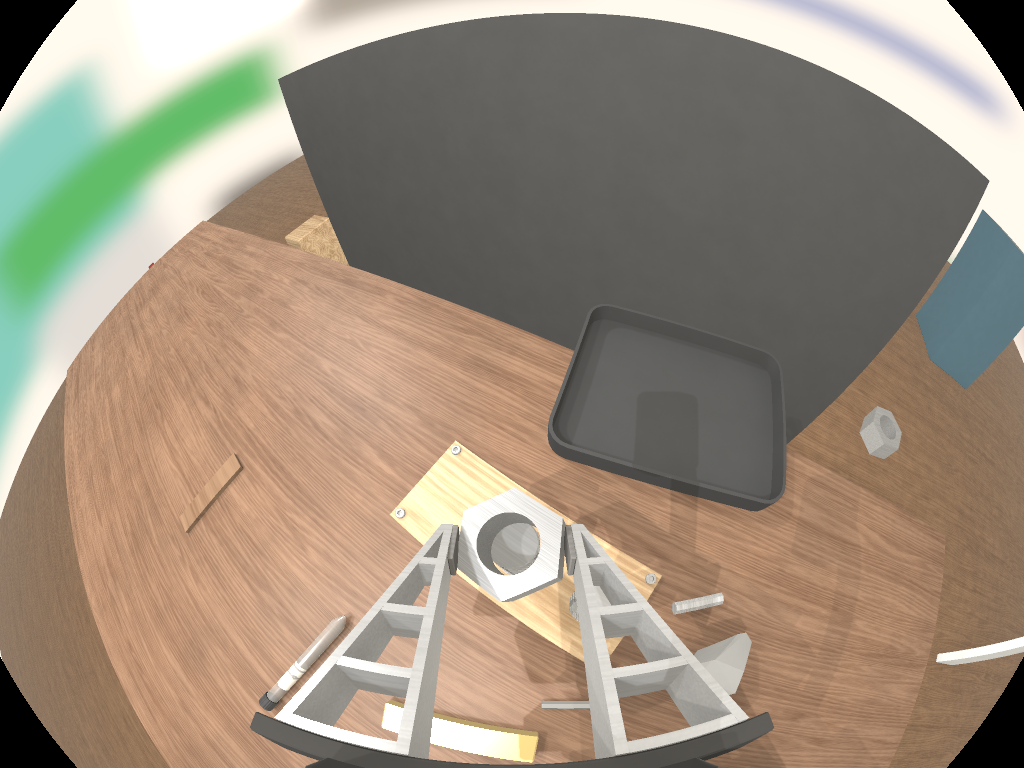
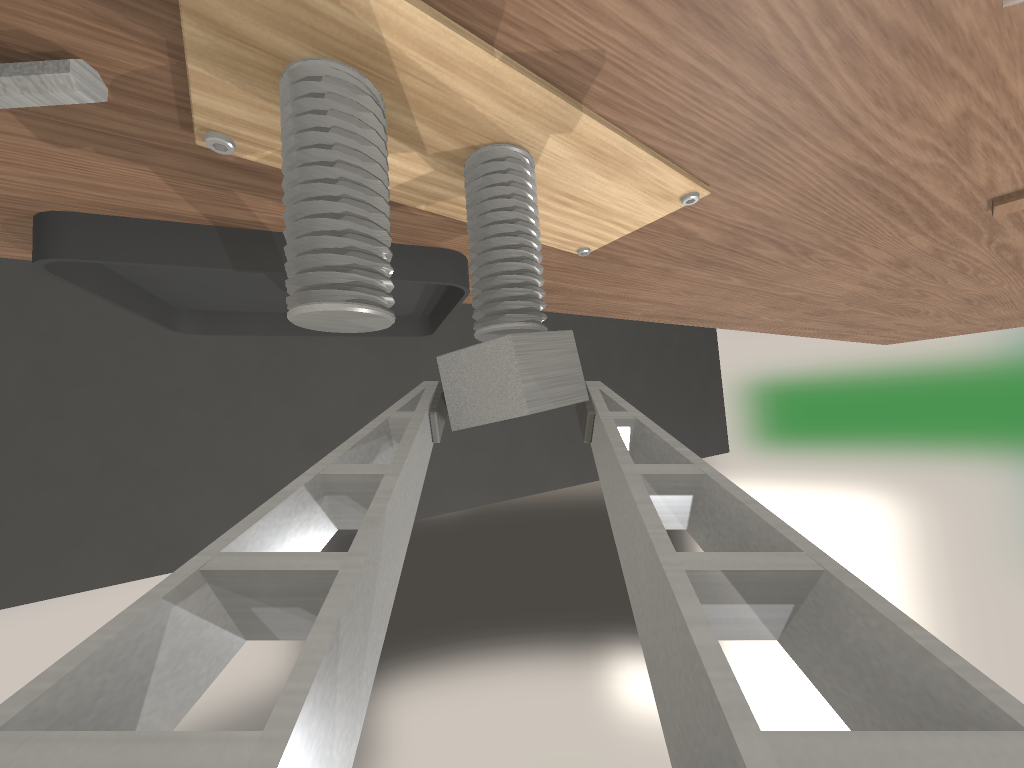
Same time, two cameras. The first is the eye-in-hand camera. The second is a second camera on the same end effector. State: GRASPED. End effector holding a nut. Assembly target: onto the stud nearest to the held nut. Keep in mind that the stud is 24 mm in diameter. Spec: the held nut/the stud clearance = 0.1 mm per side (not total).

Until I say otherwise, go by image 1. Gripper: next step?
Tilt the nut's tail end 8.7 degrees to the right, pivoting on its leading end. Move the nut 3.0 mm to the left and 4.1 mm toward the top of the picture. Then guide it straight on.

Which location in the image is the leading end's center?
(519, 550)

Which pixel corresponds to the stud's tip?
(512, 542)

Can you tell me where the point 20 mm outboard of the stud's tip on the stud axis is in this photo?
(509, 534)

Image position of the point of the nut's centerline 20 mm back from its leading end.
(508, 543)

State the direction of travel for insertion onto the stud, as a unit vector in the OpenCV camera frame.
[0.07, 0.56, 0.82]

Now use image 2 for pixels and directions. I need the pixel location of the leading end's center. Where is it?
(502, 350)

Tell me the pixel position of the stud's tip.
(510, 336)

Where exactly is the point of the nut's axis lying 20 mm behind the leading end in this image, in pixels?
(516, 414)

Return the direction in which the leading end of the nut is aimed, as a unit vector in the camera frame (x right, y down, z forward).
[-0.22, -0.97, 0.07]

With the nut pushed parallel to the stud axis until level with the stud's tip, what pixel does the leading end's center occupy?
(501, 334)

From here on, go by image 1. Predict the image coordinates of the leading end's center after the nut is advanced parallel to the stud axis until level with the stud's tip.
(519, 551)

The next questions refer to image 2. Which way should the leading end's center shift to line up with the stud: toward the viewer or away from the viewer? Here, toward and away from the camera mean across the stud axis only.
away

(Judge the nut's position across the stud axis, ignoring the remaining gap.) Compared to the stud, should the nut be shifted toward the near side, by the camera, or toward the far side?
Toward the far side, 4.1 mm.

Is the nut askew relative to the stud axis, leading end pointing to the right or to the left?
left

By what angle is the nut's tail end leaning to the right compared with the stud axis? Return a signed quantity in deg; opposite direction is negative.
8.7
